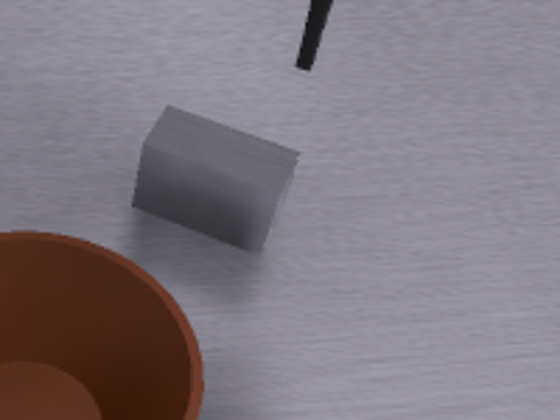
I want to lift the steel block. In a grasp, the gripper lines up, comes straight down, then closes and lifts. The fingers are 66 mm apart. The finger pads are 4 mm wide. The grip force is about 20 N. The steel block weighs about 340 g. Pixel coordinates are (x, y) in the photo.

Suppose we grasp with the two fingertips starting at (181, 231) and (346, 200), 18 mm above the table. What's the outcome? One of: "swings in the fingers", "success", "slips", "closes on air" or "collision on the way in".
slips
